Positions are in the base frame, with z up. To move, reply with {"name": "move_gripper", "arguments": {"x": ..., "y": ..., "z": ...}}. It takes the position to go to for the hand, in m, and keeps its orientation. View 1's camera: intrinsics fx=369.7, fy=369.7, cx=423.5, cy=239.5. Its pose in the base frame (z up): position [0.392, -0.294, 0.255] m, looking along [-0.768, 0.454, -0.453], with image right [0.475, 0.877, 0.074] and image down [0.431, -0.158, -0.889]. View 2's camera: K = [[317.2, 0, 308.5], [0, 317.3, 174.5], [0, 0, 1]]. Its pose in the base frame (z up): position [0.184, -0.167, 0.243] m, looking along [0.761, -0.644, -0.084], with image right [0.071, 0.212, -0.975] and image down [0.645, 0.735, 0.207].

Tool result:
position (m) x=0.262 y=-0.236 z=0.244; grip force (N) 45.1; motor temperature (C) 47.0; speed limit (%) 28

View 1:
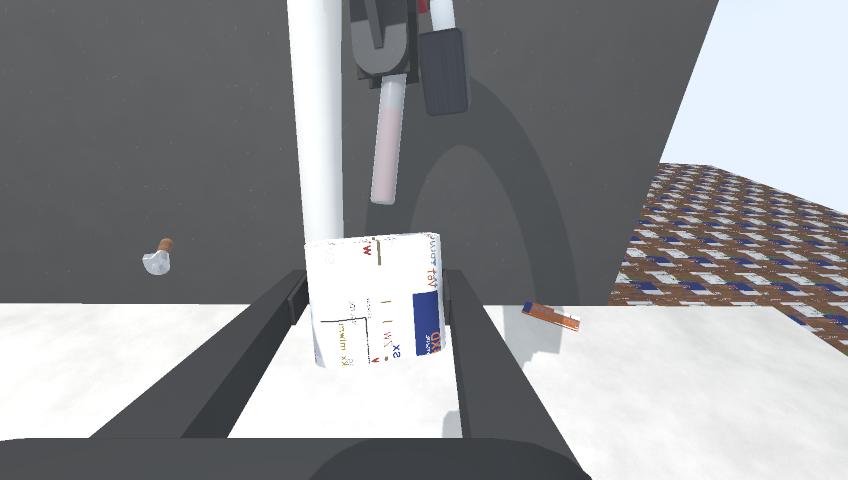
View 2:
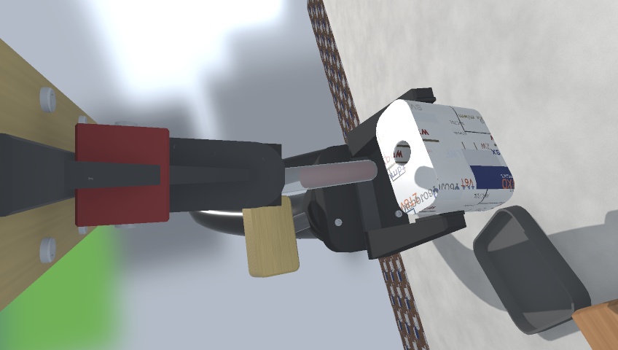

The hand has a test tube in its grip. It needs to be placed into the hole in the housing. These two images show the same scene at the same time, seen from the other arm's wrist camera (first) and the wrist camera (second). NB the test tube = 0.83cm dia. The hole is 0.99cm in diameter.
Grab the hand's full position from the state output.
x=0.262 y=-0.236 z=0.244

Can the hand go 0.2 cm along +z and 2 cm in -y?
{"name": "move_gripper", "arguments": {"x": 0.262, "y": -0.256, "z": 0.246}}
